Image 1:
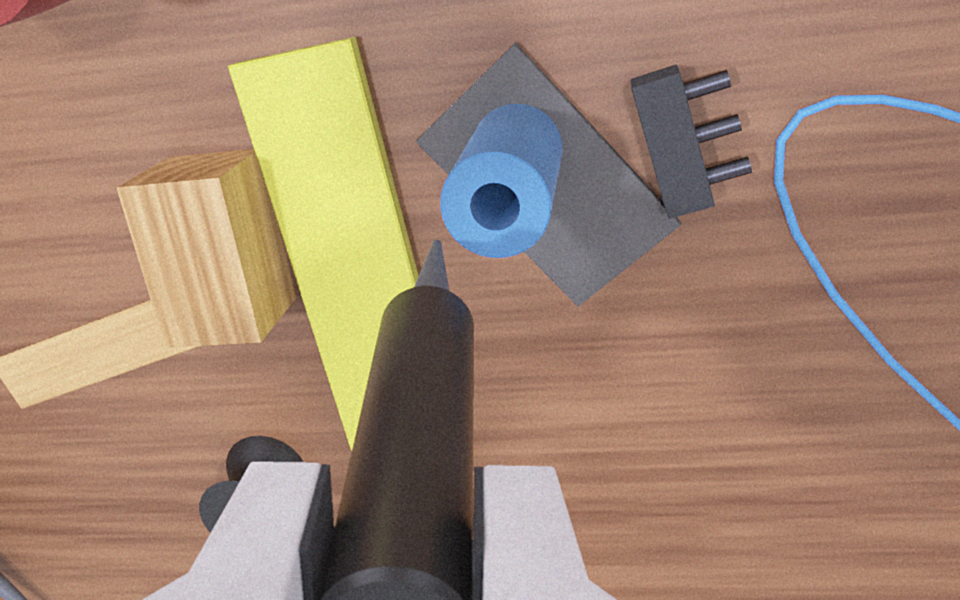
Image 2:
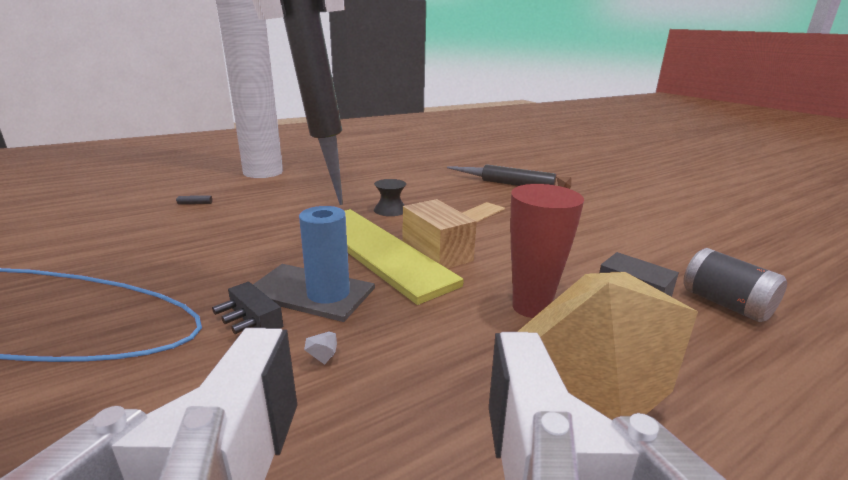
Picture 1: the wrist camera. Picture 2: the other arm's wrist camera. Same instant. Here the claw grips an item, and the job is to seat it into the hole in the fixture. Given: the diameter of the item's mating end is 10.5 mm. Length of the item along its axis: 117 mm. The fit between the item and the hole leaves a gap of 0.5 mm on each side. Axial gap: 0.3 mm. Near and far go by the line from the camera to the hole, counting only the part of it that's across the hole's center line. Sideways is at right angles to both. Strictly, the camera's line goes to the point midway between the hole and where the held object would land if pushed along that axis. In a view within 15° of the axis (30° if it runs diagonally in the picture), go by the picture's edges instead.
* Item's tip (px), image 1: (437, 243)
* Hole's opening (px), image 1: (494, 206)
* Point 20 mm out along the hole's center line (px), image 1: (483, 237)
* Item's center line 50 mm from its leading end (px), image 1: (425, 346)
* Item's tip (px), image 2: (341, 204)
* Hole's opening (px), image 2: (322, 213)
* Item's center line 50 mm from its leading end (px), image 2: (323, 118)
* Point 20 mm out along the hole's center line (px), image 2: (319, 179)
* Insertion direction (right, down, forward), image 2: [-0.03, 0.91, 0.42]
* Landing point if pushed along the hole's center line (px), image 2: (341, 204)
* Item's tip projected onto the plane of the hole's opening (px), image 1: (437, 243)
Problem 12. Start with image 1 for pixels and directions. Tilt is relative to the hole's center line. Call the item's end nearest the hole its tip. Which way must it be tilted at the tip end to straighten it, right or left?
right
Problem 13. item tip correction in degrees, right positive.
8
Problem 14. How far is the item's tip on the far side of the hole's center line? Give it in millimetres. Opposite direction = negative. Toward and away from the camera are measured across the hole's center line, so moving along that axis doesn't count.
+14.0
